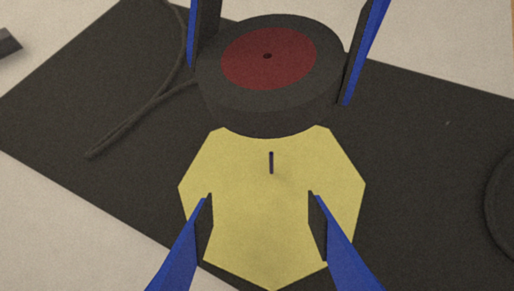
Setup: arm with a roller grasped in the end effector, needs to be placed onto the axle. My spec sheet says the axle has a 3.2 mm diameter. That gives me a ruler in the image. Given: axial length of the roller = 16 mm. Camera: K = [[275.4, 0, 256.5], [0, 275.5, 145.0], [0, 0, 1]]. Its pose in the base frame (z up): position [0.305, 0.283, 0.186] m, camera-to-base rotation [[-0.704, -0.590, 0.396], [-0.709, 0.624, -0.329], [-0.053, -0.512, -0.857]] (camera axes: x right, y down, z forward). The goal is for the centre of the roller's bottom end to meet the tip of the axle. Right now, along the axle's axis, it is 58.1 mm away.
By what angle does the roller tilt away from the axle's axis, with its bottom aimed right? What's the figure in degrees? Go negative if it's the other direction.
5
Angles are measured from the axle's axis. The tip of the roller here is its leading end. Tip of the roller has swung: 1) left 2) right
2
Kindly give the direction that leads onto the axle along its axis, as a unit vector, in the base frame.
[0.00, 0.00, -1.00]
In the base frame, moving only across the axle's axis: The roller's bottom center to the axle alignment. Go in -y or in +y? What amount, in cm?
0.14 cm +y
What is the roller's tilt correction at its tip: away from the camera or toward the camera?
The tip needs 4° away from the camera.
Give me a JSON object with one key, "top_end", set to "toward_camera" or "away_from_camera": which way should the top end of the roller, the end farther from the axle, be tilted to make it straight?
{"top_end": "toward_camera"}
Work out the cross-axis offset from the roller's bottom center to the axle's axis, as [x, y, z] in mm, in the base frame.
[-0.6, 1.4, 0.0]
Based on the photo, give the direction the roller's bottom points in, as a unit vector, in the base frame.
[-0.10, -0.01, -1.00]
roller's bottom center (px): (271, 86)
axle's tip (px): (271, 153)
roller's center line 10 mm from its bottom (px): (269, 68)
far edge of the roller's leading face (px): (270, 45)
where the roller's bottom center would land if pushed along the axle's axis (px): (272, 151)
